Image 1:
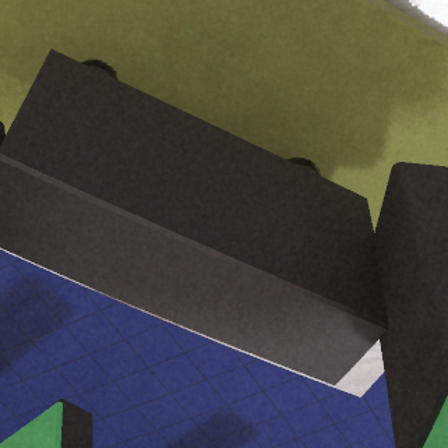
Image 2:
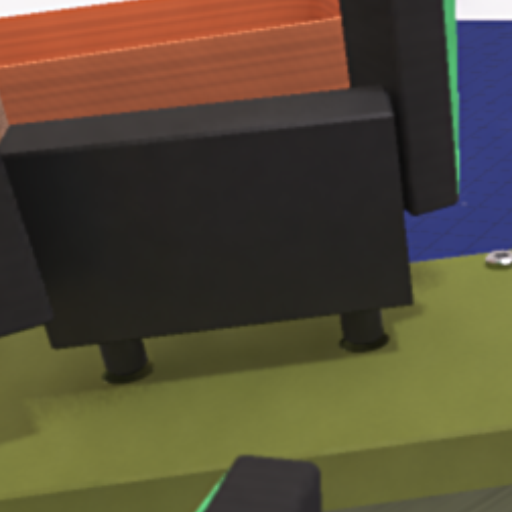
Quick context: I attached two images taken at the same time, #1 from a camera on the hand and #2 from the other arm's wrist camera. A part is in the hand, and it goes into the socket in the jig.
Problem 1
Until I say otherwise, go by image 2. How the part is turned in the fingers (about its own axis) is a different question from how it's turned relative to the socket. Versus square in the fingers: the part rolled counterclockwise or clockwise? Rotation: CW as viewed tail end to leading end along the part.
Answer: clockwise

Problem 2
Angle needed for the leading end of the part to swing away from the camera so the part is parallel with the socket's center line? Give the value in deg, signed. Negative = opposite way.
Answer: -4

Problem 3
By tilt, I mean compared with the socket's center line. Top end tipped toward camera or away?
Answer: toward

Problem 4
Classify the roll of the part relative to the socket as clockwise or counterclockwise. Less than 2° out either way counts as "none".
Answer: none
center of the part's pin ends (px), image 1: [199, 132]
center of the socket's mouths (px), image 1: [198, 132]
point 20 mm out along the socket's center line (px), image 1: [193, 216]
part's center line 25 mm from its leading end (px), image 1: [185, 256]
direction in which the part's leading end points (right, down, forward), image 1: [0.12, -0.50, 0.86]
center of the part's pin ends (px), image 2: [246, 351]
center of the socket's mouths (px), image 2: [247, 356]
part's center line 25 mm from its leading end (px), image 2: [204, 157]
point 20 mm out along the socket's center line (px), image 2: [214, 200]
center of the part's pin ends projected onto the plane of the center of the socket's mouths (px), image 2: [247, 355]
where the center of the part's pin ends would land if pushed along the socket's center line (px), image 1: [199, 130]

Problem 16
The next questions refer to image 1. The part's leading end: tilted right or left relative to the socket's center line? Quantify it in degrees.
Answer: right, 2°

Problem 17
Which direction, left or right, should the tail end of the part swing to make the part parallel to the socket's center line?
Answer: right
